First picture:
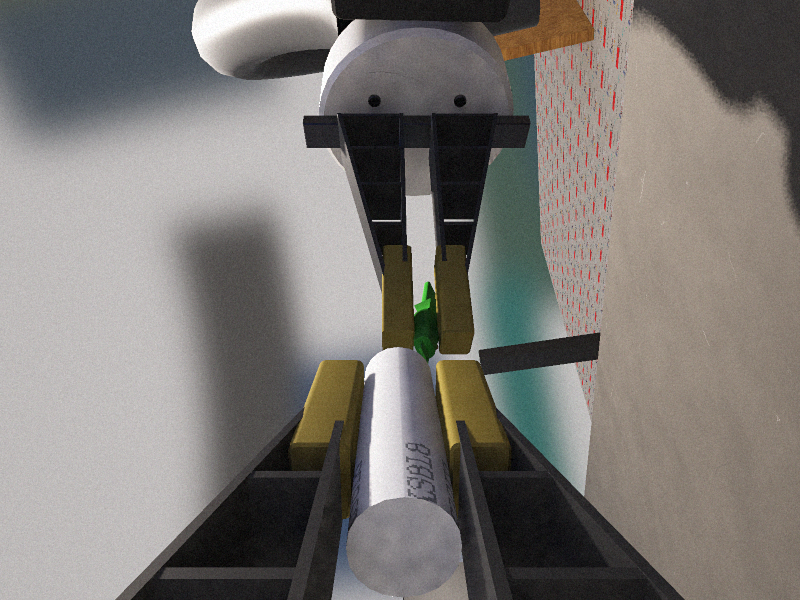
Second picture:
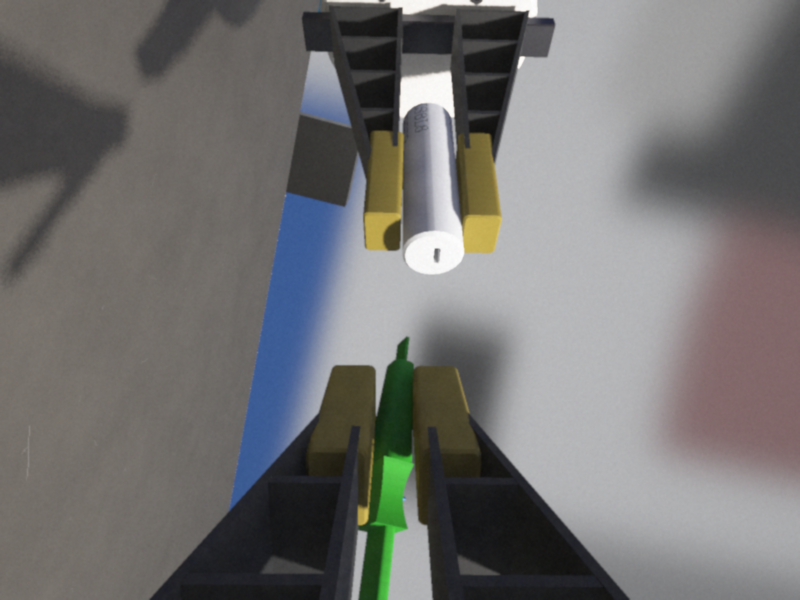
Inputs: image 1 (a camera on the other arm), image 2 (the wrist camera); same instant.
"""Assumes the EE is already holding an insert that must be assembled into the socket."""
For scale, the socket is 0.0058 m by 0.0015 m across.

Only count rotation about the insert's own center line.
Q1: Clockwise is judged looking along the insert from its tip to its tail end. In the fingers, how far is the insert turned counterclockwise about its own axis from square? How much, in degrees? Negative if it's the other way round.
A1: 25.7

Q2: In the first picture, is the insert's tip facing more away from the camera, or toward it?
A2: toward

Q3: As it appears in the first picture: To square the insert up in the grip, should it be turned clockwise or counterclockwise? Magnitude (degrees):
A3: clockwise, 25.7°
